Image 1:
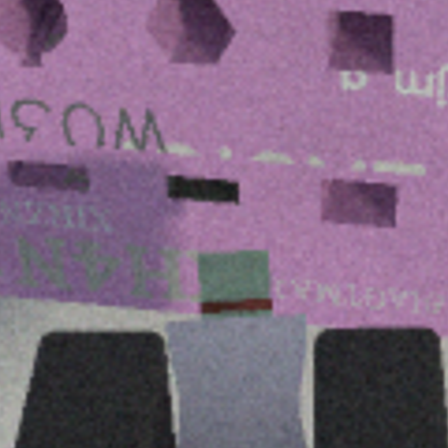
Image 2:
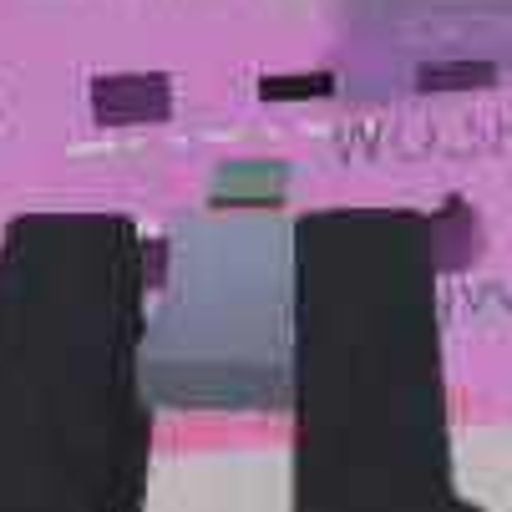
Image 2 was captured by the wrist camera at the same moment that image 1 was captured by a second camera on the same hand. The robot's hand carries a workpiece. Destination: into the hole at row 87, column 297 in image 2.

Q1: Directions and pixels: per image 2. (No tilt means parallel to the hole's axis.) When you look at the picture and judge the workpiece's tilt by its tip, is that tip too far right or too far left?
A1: The tip is too far right.
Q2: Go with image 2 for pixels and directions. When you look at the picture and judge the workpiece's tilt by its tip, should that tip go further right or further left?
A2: The tip should go further left.
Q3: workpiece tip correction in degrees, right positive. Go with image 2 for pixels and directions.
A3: -12
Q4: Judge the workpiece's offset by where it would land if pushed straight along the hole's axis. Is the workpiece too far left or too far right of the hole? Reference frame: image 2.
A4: left
